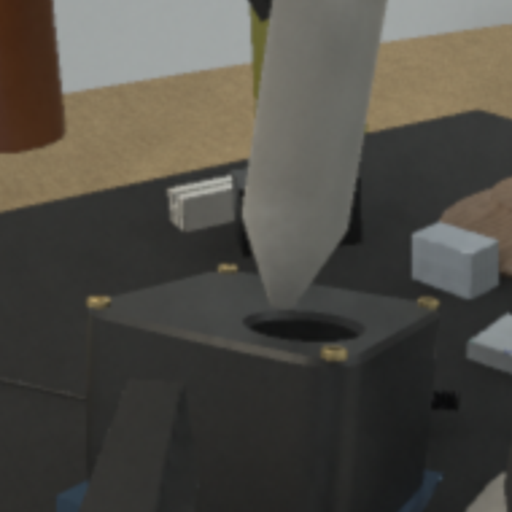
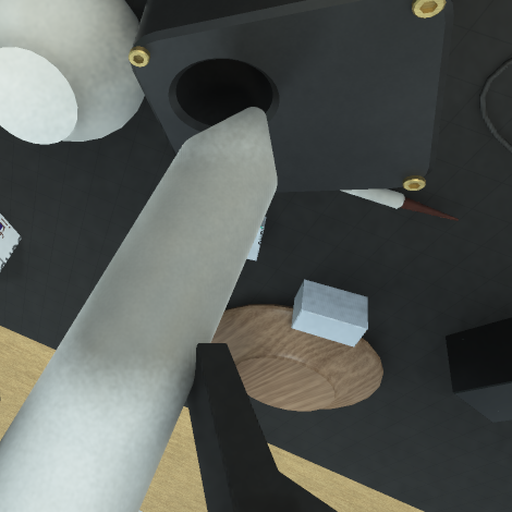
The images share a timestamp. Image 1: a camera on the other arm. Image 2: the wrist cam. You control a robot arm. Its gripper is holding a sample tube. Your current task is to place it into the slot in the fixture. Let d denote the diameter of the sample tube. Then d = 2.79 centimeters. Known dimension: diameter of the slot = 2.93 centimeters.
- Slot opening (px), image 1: (304, 325)
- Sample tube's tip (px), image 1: (282, 303)
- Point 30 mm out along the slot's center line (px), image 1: (312, 214)
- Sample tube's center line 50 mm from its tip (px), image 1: (308, 130)
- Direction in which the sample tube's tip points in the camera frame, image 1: [-0.17, 0.94, 0.29]
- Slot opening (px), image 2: (222, 100)
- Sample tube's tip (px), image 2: (254, 116)
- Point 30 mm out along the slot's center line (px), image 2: (208, 180)
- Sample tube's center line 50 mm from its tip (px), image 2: (190, 240)
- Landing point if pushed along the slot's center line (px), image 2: (256, 107)
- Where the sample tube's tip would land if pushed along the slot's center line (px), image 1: (281, 316)
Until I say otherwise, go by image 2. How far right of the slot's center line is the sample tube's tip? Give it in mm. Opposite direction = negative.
10.2
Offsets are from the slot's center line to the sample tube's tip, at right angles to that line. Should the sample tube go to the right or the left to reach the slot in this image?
The left
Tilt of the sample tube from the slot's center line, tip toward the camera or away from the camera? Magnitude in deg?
Away, 7 degrees
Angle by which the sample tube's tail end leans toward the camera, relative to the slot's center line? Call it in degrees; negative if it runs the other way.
7
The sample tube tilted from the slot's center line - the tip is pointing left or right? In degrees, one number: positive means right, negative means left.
13
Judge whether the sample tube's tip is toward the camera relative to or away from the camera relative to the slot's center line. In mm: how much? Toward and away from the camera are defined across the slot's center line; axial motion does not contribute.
Away, 1.3 mm
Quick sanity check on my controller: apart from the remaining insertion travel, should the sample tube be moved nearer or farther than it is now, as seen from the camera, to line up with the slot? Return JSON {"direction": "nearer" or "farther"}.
{"direction": "nearer"}
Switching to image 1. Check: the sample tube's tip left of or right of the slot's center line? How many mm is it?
Left, 6.4 mm
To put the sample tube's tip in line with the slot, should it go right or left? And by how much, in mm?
Right, 6.4 mm
